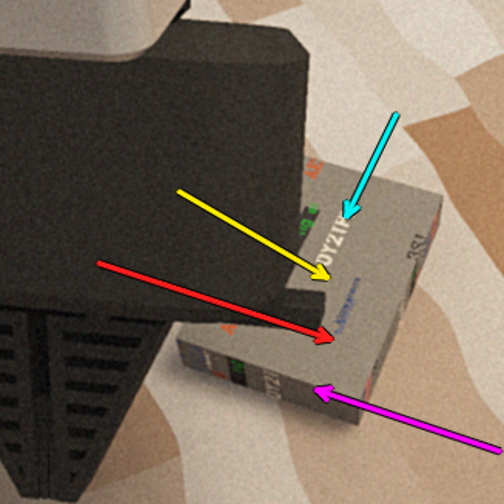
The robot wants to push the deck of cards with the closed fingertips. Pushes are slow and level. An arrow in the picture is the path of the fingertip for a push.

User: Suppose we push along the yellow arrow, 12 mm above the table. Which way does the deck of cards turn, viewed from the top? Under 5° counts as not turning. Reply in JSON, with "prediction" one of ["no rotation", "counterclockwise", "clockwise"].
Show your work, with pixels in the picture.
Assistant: The push goes from [179, 191] to [326, 277].
In the picture, it goes mostly right.
The center of mass is at [318, 276]. Projected to the push's height, it's at [318, 271].
The push's line passes through the center of mass.
Pushing right, through the center of mass, slides it with almost no turn.
Answer: {"prediction": "no rotation"}
